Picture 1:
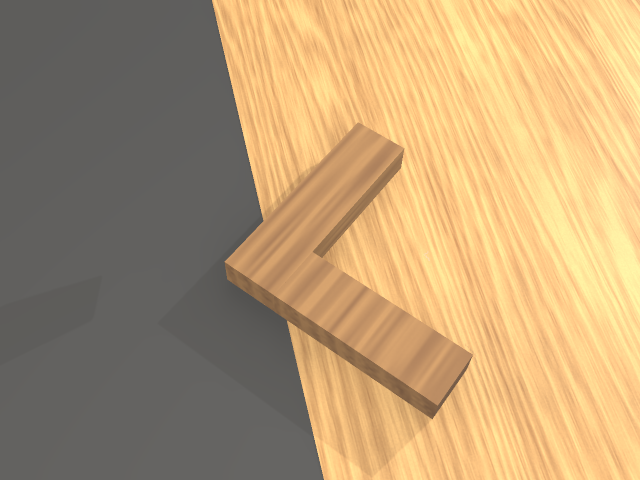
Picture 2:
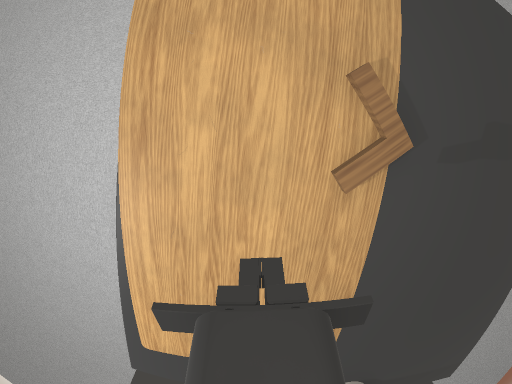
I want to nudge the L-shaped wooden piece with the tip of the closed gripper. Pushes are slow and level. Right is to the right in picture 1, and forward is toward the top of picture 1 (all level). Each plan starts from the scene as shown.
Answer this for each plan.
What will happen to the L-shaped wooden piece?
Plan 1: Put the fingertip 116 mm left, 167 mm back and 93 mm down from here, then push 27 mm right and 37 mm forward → It slides along with almost no turn.
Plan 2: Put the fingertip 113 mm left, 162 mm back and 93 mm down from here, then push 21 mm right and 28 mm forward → It slides along with almost no turn.
